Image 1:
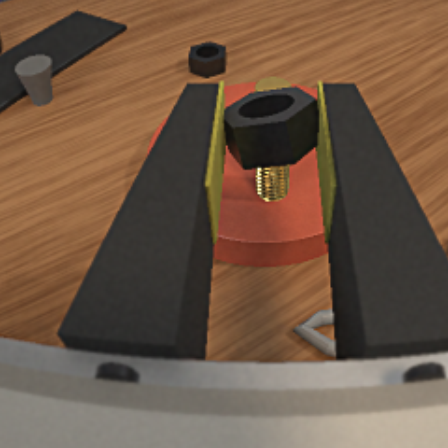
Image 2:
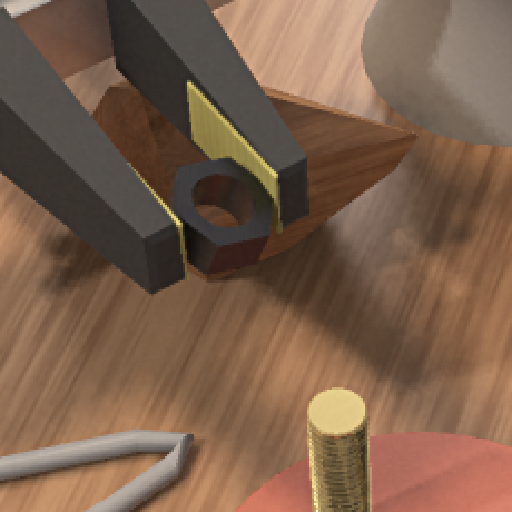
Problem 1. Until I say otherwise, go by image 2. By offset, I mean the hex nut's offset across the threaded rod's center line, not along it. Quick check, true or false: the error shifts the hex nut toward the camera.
False
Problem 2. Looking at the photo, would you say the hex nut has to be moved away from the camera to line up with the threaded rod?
No
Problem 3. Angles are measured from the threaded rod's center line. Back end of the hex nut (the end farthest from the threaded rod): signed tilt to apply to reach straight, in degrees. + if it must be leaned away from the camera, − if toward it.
7°
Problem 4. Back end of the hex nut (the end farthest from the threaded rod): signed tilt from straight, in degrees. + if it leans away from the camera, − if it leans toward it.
-7°
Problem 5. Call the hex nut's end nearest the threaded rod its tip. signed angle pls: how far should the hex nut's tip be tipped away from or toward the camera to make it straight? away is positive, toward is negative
-7°
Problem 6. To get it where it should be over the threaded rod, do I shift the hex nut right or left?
right
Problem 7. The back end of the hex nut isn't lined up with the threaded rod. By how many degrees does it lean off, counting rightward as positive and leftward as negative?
+18°
